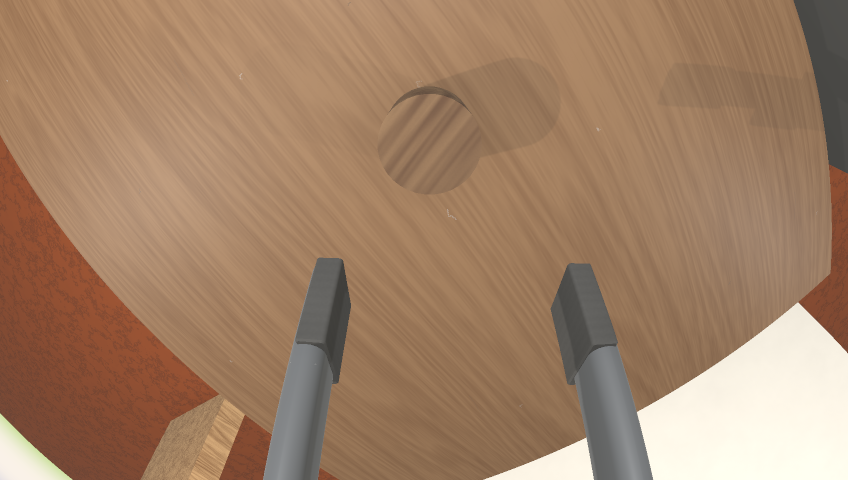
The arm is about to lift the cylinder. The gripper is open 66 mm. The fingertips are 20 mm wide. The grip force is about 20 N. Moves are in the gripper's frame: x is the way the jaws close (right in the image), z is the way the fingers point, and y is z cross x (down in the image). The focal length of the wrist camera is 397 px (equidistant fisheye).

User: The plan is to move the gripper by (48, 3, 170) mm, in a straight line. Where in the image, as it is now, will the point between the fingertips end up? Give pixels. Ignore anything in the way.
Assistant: (514, 97)

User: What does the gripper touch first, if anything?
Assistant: The cylinder

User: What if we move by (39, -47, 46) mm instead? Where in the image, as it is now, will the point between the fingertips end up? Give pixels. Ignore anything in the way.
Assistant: (569, 91)

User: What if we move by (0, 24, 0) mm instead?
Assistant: (449, 332)
